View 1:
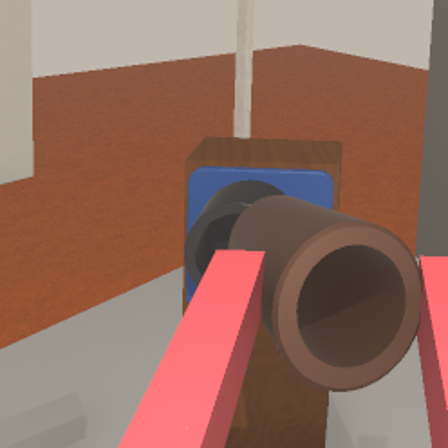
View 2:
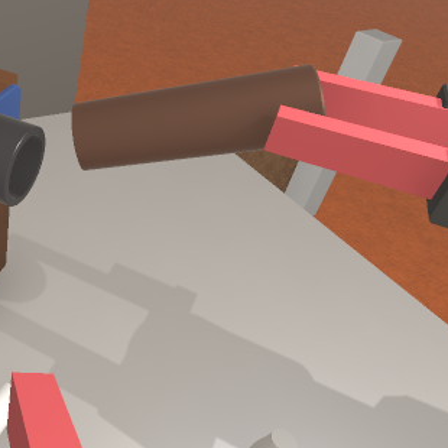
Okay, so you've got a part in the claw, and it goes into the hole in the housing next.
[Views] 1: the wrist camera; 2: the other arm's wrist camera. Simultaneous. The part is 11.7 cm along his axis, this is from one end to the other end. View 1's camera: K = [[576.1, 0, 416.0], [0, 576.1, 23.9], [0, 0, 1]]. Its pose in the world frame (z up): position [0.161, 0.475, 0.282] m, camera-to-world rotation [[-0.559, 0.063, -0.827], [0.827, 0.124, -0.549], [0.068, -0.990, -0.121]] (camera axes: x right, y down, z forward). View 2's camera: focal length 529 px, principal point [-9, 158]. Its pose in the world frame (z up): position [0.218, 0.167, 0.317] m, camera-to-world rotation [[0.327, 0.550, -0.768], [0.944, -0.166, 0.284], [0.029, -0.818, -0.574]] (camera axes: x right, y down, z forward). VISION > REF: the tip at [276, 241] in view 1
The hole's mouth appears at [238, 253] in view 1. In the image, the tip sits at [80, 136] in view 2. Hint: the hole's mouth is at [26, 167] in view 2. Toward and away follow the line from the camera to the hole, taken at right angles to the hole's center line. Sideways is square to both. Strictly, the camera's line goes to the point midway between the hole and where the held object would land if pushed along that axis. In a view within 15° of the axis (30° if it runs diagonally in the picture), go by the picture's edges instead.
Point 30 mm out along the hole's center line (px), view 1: [222, 291]
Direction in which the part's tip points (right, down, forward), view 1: [-0.38, 0.21, 0.90]
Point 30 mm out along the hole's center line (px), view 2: [73, 184]
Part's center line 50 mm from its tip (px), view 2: [172, 123]
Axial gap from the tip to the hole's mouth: 22.8 mm
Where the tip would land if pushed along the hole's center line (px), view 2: [44, 125]
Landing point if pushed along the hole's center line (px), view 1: [283, 217]
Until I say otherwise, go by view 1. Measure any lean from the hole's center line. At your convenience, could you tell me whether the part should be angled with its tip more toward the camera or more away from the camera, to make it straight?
Toward
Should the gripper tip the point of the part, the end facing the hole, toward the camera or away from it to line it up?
Toward the camera
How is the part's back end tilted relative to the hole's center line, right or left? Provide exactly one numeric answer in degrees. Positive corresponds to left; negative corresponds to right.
-10
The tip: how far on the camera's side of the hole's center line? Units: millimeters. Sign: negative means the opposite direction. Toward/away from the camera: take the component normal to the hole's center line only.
23.3
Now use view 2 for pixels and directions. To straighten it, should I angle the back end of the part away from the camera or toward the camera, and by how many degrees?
Toward the camera, 2 degrees
